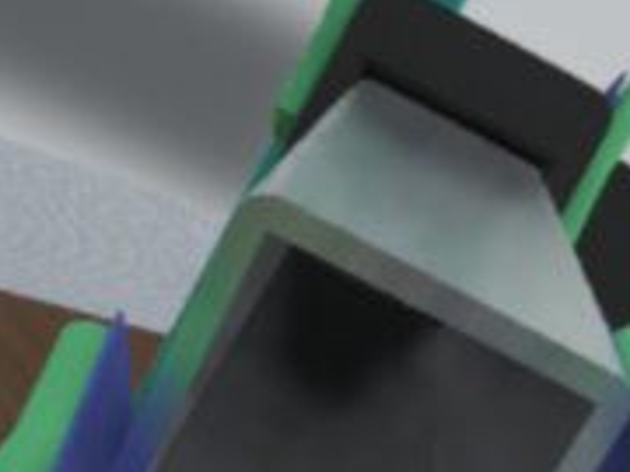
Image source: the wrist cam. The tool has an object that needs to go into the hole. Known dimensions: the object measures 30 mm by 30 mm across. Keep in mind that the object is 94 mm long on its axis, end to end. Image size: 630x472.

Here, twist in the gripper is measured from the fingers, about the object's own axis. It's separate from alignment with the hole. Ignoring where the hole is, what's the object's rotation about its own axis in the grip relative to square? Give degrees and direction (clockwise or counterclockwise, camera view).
26.7° clockwise

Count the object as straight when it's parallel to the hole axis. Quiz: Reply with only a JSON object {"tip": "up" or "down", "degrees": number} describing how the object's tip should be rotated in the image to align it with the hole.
{"tip": "down", "degrees": 4.3}

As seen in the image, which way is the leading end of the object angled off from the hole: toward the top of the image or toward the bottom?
top

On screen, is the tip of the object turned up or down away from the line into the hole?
up
